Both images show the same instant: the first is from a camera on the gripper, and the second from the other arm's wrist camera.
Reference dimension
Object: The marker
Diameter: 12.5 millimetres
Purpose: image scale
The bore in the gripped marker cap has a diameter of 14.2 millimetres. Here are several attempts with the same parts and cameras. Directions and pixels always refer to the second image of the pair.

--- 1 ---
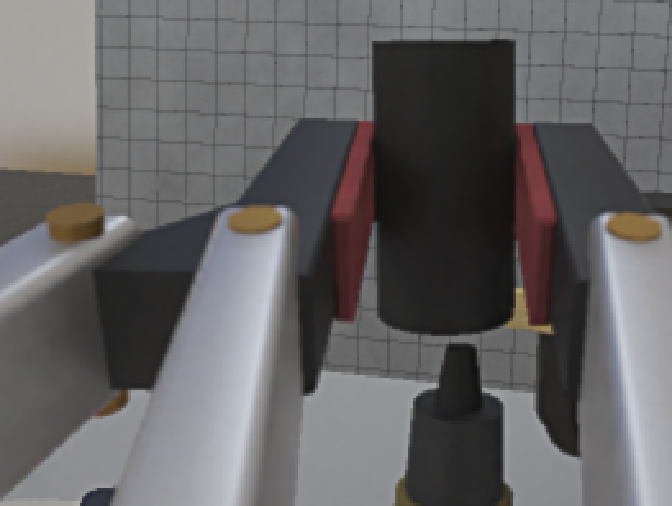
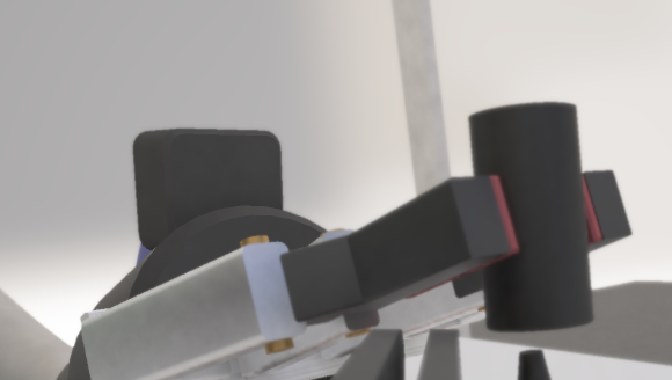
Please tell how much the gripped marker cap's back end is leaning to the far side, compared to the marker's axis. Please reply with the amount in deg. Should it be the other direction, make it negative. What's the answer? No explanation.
3

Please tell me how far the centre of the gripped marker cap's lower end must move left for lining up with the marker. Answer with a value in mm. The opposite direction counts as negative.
2

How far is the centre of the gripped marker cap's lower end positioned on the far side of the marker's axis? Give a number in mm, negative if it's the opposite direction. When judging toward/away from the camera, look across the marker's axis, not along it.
1

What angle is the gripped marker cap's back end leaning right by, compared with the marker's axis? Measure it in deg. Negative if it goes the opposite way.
2

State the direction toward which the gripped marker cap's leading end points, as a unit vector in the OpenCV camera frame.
[0.09, 1.00, 0.04]

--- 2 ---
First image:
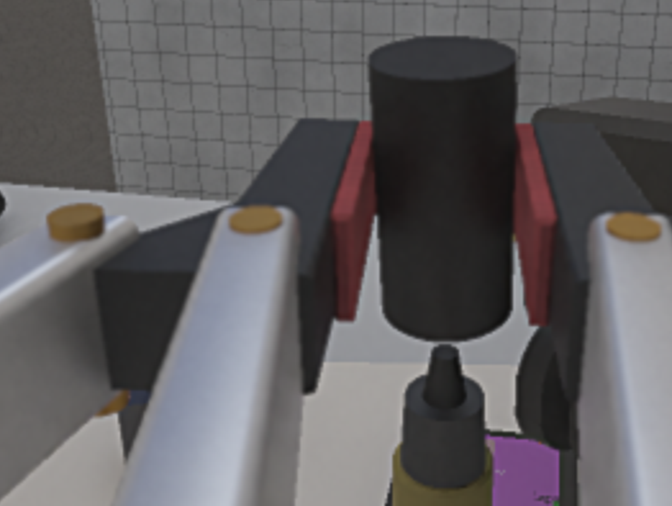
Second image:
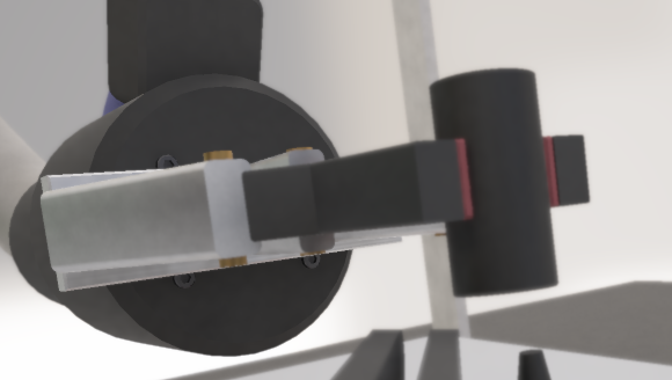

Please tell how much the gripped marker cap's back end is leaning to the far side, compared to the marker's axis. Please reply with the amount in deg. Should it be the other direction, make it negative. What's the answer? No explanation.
3

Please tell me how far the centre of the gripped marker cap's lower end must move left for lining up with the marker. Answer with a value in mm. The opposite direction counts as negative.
-3

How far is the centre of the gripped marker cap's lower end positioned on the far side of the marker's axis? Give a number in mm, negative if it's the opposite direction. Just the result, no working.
3

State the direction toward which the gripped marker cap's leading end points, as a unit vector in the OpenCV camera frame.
[0.12, 0.99, 0.04]

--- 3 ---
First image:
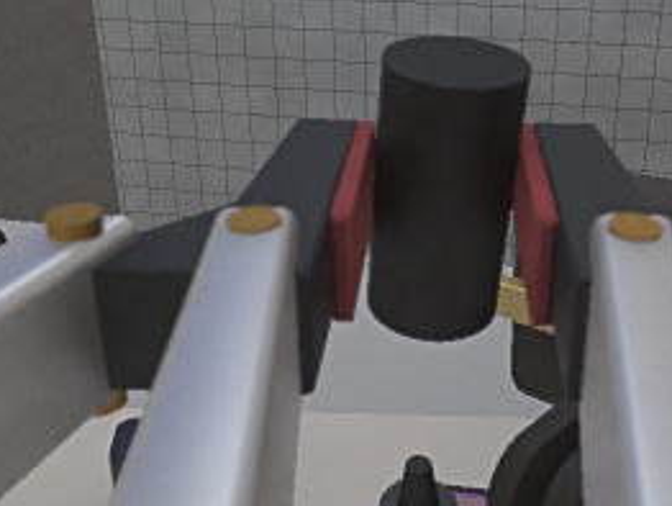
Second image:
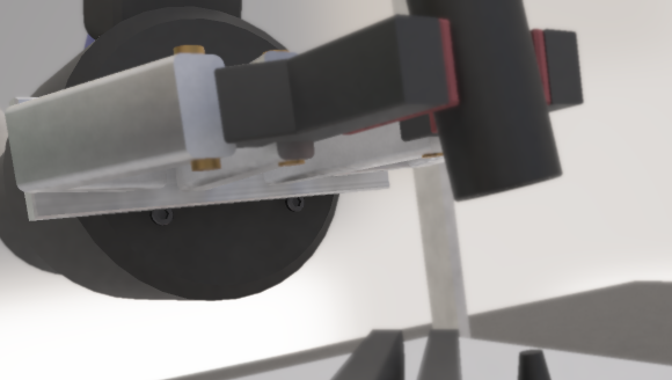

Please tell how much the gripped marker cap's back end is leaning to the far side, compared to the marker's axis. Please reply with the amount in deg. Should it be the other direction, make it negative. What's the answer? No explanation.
1

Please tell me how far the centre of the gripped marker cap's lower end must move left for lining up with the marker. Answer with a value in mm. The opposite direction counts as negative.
-1

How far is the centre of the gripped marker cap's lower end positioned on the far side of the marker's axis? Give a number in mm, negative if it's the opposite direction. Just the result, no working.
-2

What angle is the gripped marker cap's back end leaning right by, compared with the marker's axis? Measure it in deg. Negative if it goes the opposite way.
-7

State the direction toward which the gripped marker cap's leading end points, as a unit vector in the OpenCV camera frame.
[0.24, 0.97, 0.07]

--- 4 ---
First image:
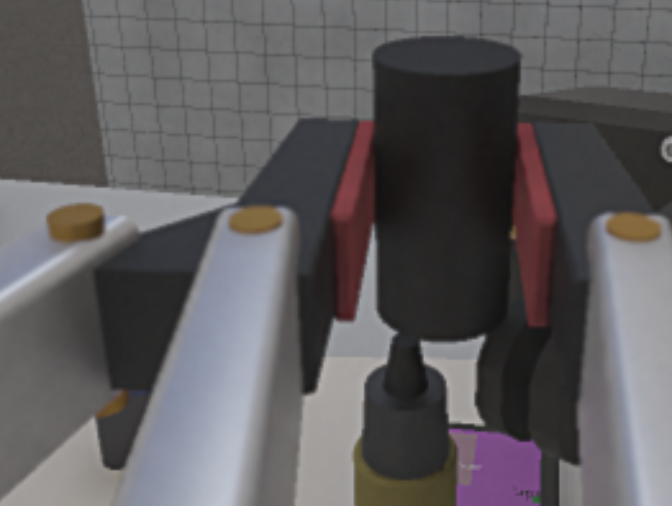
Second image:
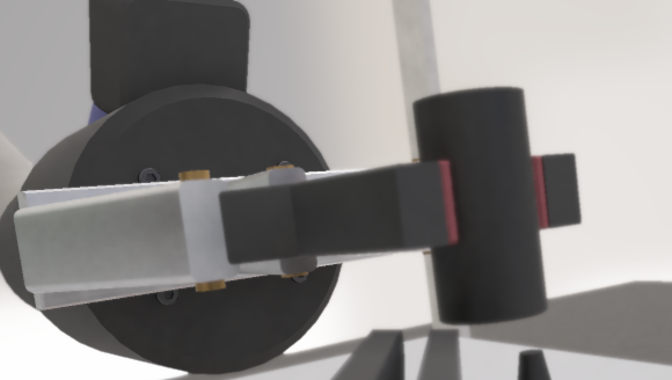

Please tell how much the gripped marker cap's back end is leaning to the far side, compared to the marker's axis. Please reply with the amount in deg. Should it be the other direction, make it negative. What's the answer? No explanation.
0

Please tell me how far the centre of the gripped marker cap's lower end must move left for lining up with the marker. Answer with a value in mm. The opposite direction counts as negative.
-5

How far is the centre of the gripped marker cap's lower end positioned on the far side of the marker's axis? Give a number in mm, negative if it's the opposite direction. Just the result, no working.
-2

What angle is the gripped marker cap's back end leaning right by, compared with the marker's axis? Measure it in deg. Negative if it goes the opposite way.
0

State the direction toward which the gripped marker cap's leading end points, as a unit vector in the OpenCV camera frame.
[0.12, 0.99, 0.09]

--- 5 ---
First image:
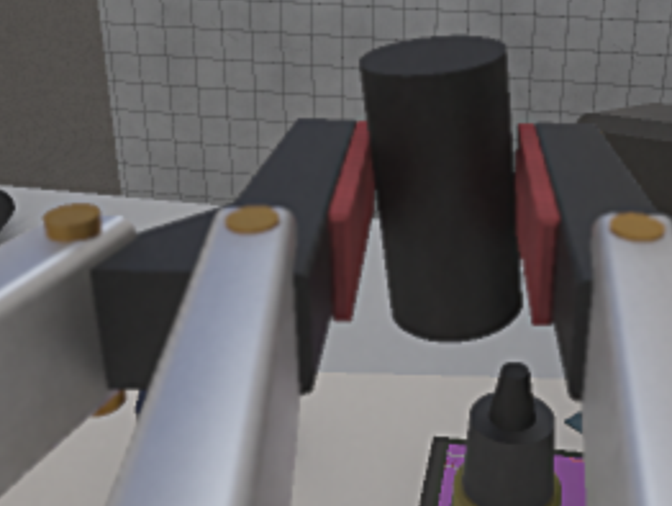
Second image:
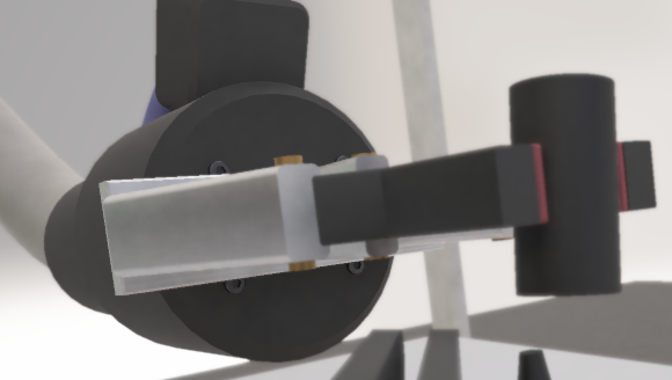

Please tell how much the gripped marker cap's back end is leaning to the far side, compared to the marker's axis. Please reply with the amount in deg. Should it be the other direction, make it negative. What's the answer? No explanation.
5

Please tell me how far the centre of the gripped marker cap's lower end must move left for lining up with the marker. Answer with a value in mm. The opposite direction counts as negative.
7

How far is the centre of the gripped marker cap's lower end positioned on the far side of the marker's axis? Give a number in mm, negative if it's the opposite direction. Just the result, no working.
4

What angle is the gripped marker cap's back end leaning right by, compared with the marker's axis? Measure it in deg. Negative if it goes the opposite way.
4

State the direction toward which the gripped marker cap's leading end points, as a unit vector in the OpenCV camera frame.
[0.04, 1.00, 0.01]
